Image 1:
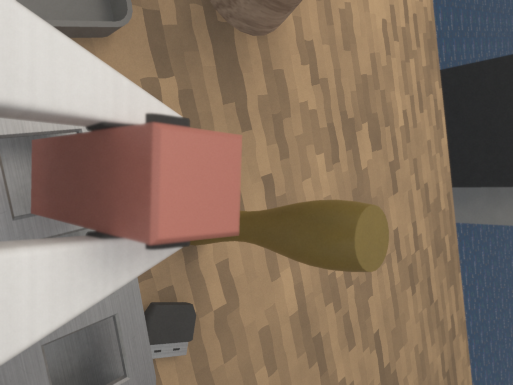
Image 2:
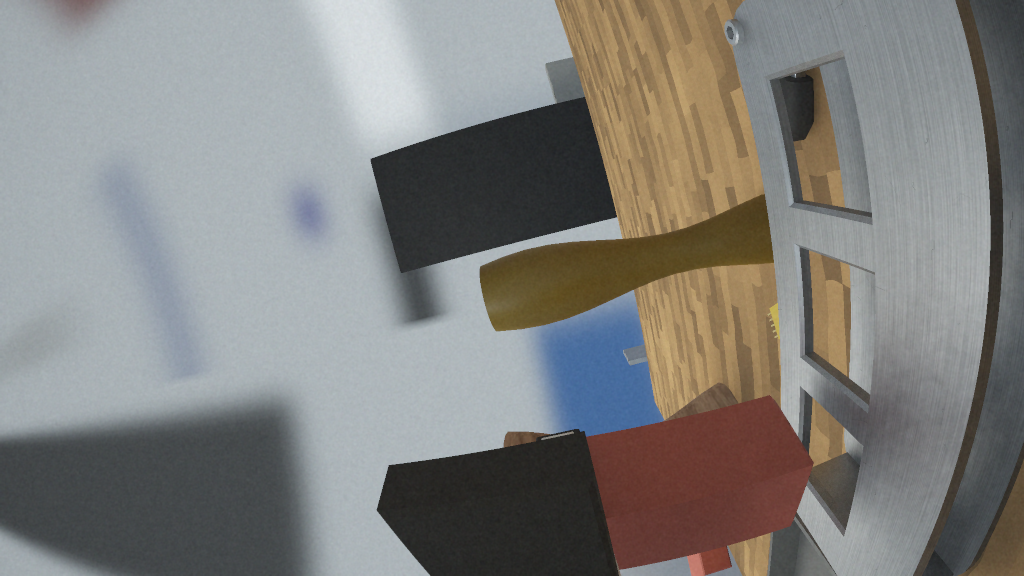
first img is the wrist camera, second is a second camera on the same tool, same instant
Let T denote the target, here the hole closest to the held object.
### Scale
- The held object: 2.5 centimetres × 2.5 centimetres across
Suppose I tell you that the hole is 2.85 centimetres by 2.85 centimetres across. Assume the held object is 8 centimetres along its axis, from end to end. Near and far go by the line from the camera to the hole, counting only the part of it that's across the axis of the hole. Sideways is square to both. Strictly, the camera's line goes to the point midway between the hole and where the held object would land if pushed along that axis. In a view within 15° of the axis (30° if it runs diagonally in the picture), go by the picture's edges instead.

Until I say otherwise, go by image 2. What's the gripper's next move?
Swing the held object's back end 3 degrees down in the image, pivoting on its tip. Turn it 11 degrees counterclockwise, as seen from its back end. Move the held object 4 mm down in the image. Then slide it straight in.
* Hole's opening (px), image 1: (49, 172)
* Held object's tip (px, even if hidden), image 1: (68, 177)
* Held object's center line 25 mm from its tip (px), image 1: (97, 179)
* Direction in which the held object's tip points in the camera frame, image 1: [-0.71, -0.05, 0.70]
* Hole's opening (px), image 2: (824, 460)
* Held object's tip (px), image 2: (786, 460)
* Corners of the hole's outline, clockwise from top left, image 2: (801, 390), (860, 447), (842, 532), (797, 470)
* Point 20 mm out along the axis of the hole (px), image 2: (757, 486)
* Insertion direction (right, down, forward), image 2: [0.96, -0.24, -0.11]
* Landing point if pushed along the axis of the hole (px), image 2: (820, 446)
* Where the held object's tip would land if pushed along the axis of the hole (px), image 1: (58, 178)
